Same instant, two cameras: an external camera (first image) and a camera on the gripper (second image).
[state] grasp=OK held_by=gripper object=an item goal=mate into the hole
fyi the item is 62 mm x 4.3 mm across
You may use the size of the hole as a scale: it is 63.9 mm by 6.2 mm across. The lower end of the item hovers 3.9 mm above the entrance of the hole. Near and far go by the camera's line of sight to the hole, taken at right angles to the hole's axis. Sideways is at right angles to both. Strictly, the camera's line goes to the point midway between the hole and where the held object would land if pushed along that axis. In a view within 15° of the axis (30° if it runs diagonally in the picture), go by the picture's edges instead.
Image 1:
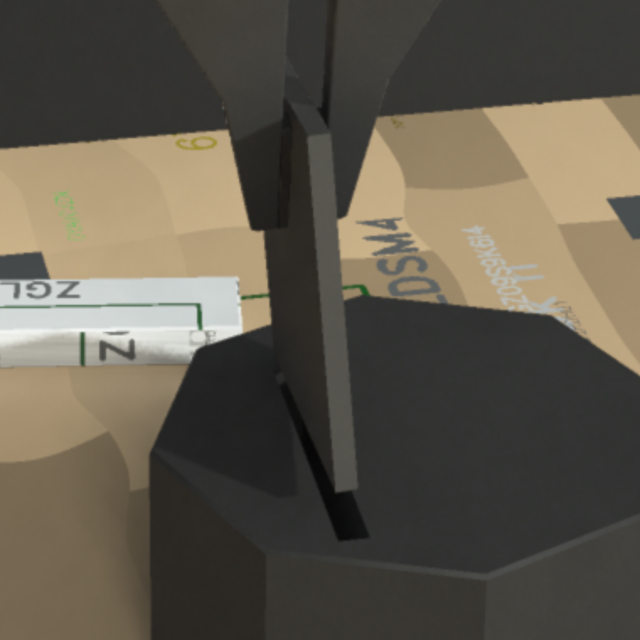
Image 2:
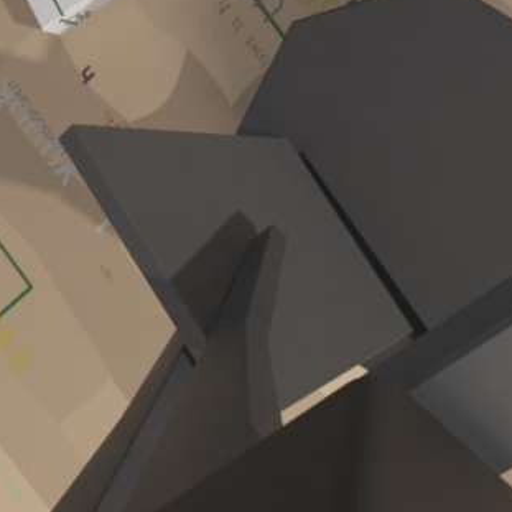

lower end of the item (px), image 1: (314, 419)
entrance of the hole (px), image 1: (319, 450)
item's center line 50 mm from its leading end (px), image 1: (295, 188)
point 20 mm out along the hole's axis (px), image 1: (321, 363)
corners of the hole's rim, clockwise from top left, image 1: (273, 370), (303, 367), (370, 538), (338, 541)
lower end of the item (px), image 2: (343, 237)
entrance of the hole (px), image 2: (360, 252)
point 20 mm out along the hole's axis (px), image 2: (334, 264)
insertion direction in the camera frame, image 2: [0.21, -0.14, 0.97]
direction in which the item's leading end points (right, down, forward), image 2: [0.31, -0.11, 0.94]
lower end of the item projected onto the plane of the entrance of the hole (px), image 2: (348, 235)
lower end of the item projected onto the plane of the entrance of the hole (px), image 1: (313, 435)
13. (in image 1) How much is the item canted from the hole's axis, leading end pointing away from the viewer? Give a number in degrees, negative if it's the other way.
-4
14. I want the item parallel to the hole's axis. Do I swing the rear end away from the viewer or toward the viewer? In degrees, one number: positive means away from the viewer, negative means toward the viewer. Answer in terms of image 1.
-4
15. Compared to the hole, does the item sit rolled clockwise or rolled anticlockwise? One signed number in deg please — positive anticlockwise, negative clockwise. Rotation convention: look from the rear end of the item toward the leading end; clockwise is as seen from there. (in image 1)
0
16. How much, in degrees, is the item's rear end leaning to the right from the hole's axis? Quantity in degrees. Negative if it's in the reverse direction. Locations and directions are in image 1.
-5
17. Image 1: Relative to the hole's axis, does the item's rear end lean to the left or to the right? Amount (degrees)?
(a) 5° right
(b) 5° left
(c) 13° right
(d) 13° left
b
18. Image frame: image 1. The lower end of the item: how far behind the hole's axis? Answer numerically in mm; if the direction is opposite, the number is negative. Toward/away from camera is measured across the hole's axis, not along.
+5.5
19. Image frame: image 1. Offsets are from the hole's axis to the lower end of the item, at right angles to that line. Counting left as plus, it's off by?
1.2 mm
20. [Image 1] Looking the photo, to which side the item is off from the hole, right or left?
Left
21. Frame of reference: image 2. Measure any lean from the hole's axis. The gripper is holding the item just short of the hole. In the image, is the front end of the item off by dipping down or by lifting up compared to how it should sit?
down
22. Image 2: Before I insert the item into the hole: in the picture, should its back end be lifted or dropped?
Dropped
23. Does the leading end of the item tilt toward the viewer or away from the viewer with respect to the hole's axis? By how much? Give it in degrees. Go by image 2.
toward, 5°
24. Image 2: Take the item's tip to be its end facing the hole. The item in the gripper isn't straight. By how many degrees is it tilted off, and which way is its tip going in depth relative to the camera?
5°, tip toward the camera
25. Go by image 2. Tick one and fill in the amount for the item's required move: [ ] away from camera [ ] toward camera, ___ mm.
Toward camera, 1.3 mm
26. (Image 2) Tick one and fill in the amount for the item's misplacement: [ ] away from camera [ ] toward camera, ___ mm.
Away from camera, 1.3 mm
